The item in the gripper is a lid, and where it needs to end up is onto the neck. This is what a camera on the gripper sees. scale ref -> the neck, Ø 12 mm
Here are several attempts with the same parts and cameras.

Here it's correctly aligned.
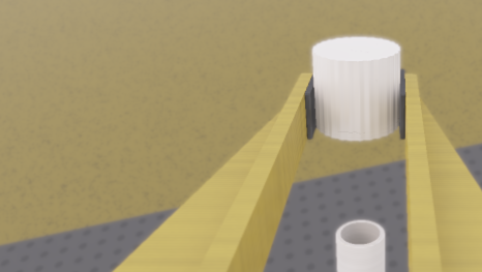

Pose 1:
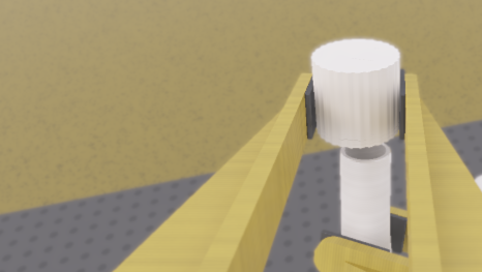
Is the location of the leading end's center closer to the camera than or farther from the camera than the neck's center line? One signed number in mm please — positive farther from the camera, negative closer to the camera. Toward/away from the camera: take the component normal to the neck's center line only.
-0.8
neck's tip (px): (365, 150)

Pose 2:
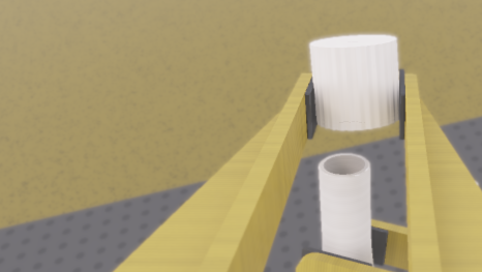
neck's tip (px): (344, 164)

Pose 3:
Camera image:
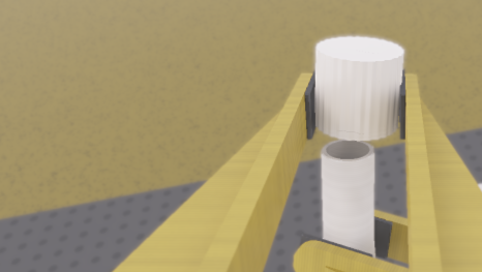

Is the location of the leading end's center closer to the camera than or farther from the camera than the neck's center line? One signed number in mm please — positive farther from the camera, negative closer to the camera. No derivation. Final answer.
+3.8
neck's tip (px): (347, 149)

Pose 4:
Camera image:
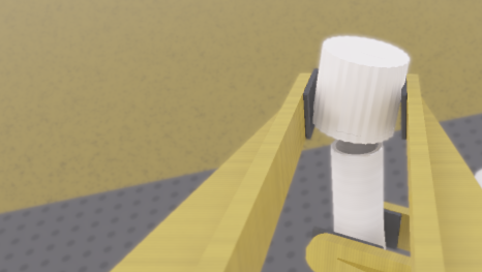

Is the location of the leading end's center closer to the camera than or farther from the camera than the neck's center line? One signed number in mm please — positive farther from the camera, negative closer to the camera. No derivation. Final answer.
+1.5
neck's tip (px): (356, 144)

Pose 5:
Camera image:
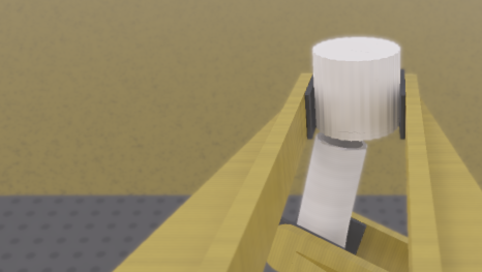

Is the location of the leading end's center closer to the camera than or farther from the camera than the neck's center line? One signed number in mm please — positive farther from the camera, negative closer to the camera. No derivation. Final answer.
+1.0
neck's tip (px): (341, 140)

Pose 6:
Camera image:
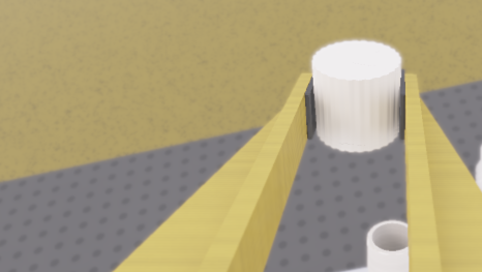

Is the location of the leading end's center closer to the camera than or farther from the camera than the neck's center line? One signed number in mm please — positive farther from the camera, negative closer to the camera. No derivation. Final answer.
+9.5
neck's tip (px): (392, 236)

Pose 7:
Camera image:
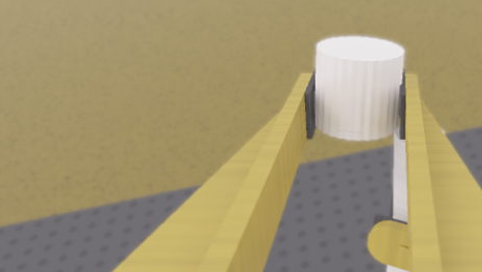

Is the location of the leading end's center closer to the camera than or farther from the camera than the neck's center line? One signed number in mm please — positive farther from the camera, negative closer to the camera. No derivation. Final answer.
-2.3
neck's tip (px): (419, 132)
